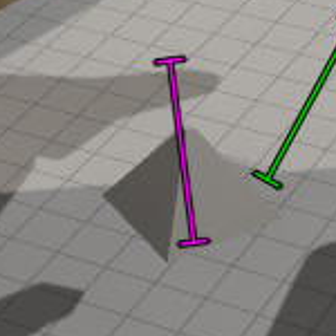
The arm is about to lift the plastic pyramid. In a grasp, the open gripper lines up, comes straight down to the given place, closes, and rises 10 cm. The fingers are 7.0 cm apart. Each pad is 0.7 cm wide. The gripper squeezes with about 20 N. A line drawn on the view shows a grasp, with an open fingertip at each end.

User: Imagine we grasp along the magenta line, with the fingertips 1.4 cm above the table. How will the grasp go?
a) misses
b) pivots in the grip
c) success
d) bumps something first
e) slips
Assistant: e
